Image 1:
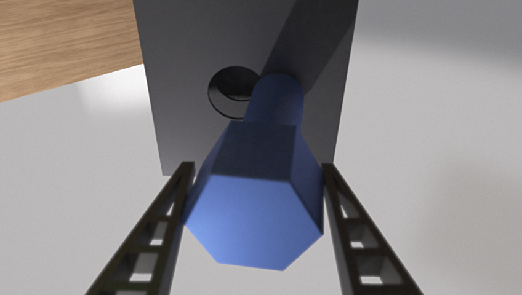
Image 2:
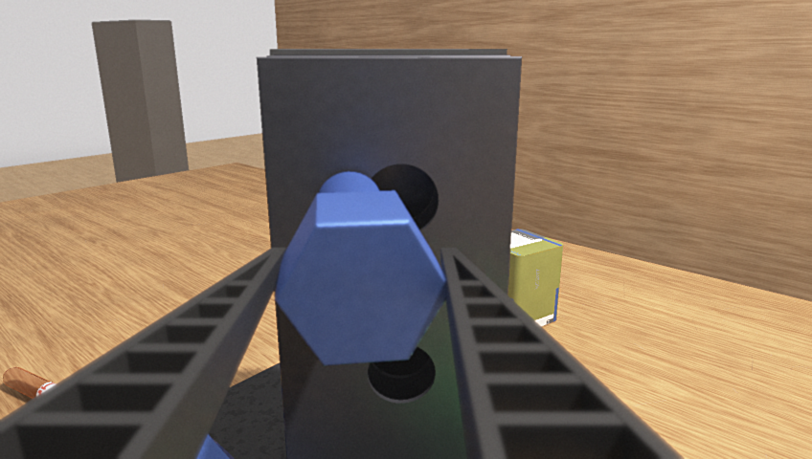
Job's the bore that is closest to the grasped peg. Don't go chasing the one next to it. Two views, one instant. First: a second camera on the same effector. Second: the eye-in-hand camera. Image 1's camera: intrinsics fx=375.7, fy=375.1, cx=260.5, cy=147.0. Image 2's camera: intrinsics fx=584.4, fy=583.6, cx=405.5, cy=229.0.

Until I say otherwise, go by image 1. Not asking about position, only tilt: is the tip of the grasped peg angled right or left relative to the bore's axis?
right

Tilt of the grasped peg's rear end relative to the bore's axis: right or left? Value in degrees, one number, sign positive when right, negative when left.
-6
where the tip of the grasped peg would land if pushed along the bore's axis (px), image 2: (349, 201)
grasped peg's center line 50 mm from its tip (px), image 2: (357, 252)
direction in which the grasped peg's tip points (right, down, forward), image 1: [0.14, -0.56, 0.82]

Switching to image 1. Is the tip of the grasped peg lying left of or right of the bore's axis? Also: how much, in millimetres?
right, 18.3 mm

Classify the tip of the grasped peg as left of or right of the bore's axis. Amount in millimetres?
right, 18.3 mm
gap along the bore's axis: 2.3 mm
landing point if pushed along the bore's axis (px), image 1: (278, 95)
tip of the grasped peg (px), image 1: (278, 97)
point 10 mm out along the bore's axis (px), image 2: (402, 208)
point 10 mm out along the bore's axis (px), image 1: (235, 104)
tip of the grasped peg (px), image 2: (349, 203)
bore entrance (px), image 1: (237, 94)
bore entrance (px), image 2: (401, 200)
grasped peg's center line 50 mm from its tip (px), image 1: (263, 164)

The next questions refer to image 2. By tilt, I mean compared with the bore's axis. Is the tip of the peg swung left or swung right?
It's swung left.

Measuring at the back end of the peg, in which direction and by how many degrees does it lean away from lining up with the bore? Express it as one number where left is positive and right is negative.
-6°
